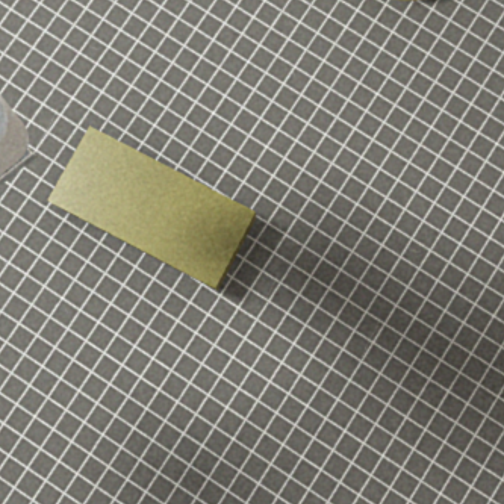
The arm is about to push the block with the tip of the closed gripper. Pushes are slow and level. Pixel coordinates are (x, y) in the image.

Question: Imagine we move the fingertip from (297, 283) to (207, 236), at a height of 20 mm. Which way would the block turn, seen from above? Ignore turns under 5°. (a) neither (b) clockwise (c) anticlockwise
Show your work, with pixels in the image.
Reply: In the image, it goes mostly left.
The center of mass is at (154, 209).
The push's line passes through the center of mass.
Pushing left, through the center of mass, slides it with almost no turn.
Answer: a
